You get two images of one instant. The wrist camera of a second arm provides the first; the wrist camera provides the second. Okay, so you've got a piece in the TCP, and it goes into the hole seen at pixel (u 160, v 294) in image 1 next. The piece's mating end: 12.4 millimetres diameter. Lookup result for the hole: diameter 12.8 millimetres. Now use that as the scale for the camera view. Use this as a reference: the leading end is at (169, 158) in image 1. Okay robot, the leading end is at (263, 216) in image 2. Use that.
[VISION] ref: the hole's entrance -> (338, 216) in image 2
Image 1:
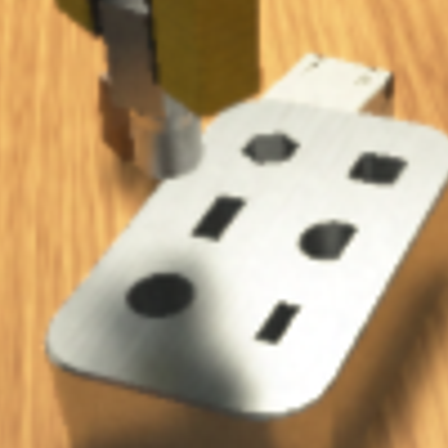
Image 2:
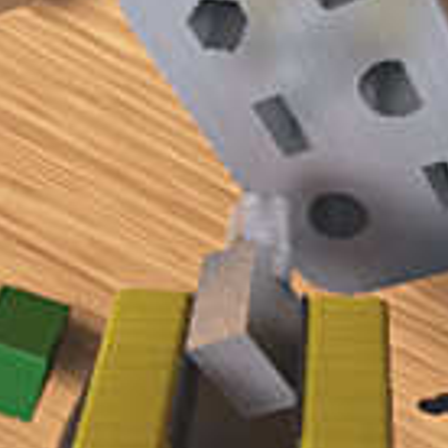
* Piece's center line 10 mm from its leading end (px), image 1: (165, 113)
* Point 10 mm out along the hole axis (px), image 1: (153, 251)
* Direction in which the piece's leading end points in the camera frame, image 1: [0.00, 0.67, 0.74]
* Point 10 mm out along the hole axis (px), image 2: (333, 250)
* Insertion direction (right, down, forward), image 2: [0.13, -0.60, 0.79]
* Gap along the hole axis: 17 mm
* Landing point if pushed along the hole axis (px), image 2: (277, 159)
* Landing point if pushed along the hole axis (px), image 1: (181, 232)
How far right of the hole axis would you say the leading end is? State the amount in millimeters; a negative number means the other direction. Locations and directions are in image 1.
6
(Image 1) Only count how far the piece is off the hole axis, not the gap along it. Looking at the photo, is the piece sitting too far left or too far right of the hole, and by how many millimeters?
Too far right, 6 mm
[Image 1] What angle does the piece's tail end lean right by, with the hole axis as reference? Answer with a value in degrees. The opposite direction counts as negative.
3
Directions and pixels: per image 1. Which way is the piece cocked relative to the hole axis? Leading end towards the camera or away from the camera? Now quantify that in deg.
Away, 4 degrees
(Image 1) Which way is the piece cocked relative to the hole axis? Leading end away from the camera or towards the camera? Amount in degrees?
Away, 4 degrees
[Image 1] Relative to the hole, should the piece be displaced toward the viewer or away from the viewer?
Toward the viewer
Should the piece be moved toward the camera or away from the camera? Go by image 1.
toward the camera
